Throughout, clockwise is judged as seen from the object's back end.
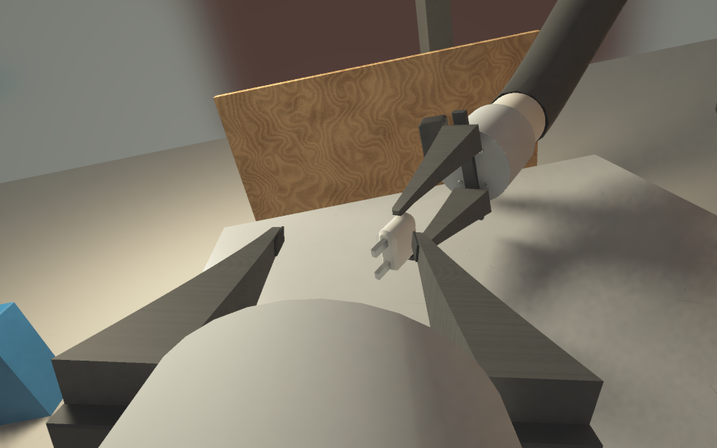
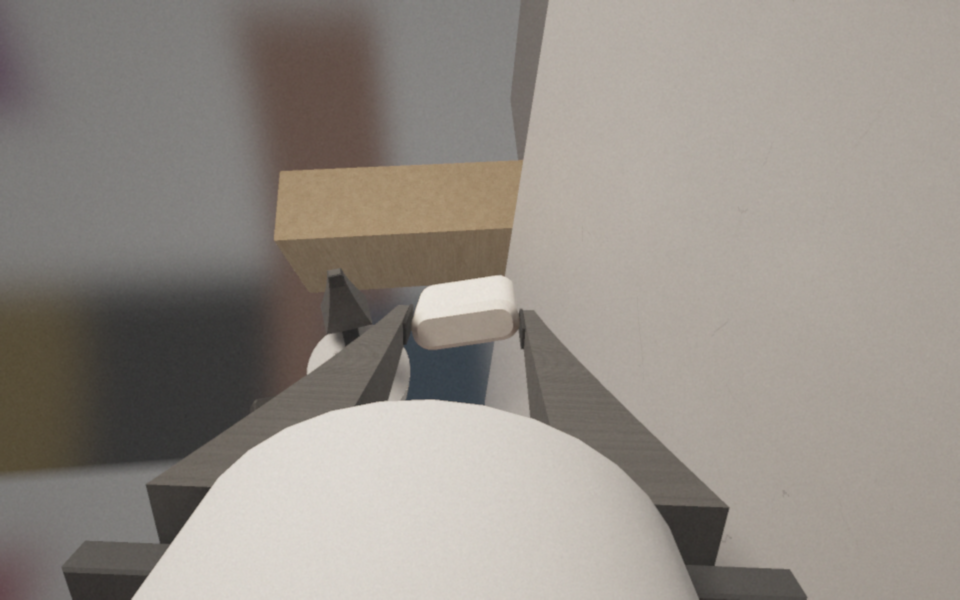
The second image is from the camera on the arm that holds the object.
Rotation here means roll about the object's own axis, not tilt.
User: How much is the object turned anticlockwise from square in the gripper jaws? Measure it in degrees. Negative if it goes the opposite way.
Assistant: +11

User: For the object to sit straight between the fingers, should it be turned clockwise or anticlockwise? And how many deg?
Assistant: clockwise, 11°
